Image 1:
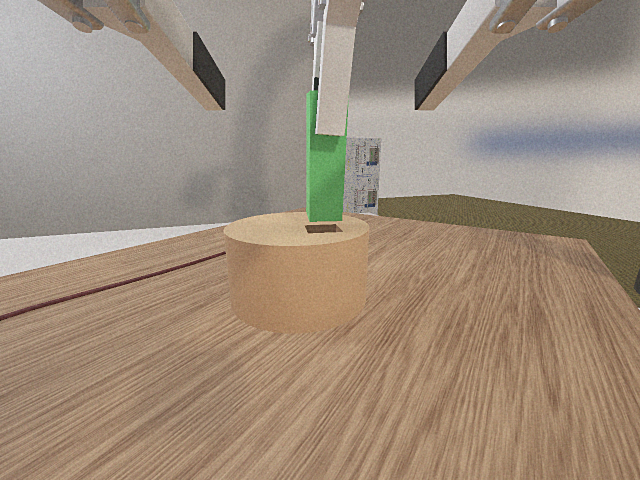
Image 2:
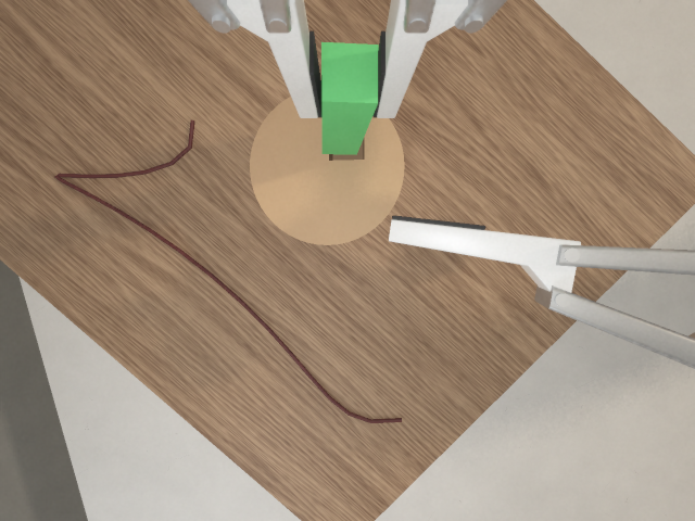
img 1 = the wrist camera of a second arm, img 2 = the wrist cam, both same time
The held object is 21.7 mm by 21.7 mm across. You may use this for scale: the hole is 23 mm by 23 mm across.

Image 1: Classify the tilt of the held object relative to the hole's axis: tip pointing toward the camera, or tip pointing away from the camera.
away
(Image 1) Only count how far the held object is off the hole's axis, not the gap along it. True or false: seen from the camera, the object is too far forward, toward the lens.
False
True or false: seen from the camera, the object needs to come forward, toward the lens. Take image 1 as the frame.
True
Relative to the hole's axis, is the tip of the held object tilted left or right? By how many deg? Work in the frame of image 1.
1 degree left
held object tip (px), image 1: (323,216)
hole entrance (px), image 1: (322,228)
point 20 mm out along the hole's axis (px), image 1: (322,198)
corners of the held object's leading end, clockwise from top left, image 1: (306,212), (336,211), (342,221), (309,221)
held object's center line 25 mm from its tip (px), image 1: (324,179)
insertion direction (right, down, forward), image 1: [0.00, 0.96, 0.28]
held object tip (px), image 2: (339,136)
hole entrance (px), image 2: (346,141)
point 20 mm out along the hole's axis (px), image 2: (345,131)
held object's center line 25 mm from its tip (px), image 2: (341,121)
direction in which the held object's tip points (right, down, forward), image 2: [-0.08, -0.07, 0.99]
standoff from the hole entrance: 7 mm
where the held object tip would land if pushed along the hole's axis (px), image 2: (340,140)
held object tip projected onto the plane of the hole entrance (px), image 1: (323,227)
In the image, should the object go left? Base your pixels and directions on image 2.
No
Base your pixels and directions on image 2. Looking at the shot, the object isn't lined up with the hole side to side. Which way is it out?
Left
